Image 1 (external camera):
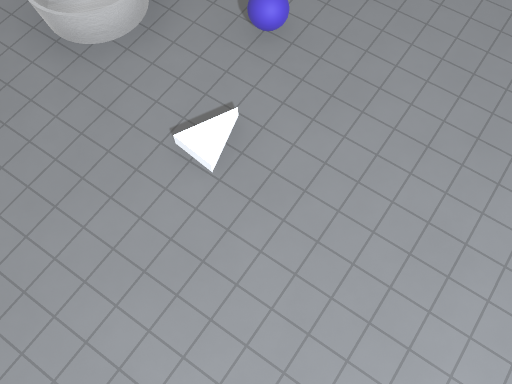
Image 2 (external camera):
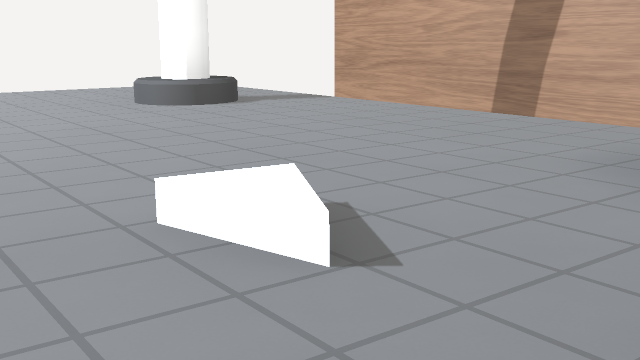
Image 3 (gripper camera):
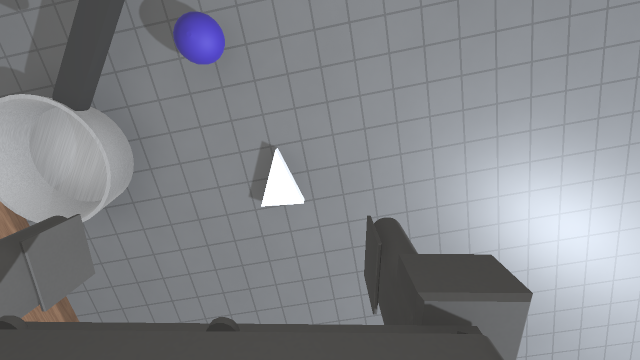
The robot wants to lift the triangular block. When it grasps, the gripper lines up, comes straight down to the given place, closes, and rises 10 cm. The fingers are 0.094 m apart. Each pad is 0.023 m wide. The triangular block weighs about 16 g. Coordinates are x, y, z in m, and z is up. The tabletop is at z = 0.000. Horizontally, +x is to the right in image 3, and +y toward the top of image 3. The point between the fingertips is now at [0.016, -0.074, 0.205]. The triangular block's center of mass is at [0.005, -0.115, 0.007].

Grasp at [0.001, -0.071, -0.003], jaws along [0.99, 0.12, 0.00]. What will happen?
A finger hits the table on the way in.
